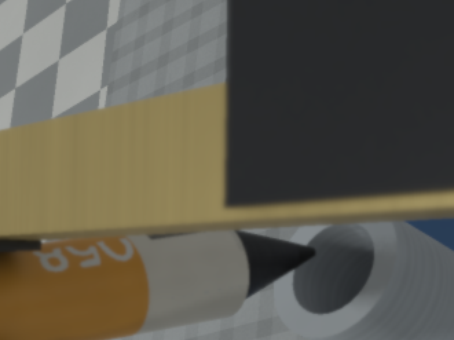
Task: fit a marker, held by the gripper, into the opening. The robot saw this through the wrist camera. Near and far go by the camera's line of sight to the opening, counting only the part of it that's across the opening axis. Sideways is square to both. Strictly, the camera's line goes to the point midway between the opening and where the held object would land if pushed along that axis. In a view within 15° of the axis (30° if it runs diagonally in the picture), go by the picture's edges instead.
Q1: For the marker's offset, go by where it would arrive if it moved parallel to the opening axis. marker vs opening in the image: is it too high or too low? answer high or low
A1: high
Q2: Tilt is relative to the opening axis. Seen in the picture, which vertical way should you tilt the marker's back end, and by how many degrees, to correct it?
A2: Up, 29°
